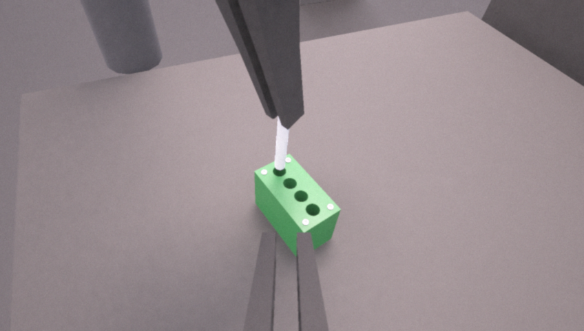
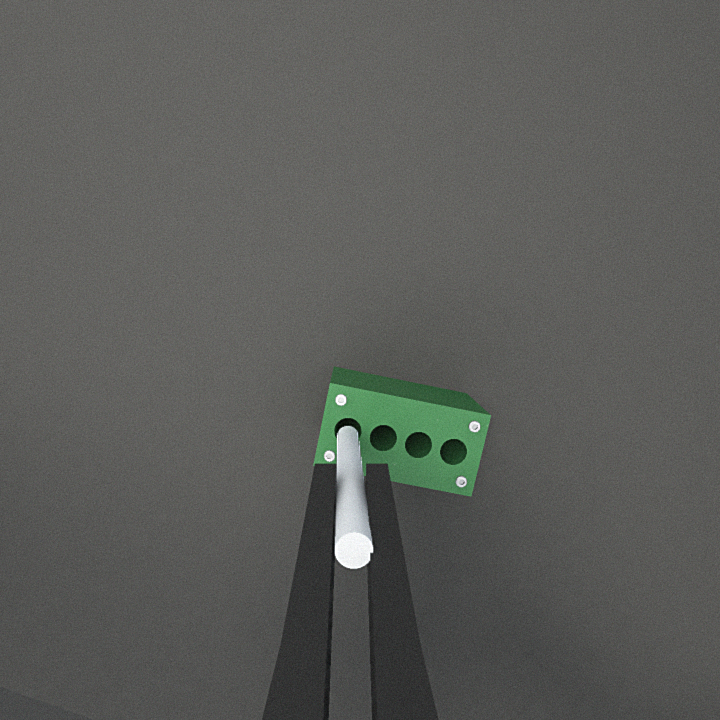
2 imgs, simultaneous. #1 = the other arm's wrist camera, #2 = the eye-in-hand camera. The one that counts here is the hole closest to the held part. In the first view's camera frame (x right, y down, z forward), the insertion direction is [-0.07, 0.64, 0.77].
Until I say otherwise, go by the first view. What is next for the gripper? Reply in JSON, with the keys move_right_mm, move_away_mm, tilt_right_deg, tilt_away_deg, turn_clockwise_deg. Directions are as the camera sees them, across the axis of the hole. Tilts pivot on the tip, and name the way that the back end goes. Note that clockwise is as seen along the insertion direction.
{"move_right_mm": 0.1, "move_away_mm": 0.0, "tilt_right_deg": -1, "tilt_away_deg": 1, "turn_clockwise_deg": 0}
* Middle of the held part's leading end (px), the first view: (279, 166)
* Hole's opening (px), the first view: (279, 171)
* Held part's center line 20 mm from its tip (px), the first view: (281, 148)
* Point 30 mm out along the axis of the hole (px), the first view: (281, 144)
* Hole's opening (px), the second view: (347, 431)
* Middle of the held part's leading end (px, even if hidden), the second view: (347, 435)
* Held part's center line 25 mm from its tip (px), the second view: (348, 456)
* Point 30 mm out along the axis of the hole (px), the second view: (347, 455)
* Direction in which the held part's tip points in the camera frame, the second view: [-0.04, -0.13, 0.99]
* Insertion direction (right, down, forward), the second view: [-0.02, -0.13, 0.99]
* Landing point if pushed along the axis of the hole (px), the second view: (347, 431)
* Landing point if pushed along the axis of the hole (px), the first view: (279, 171)
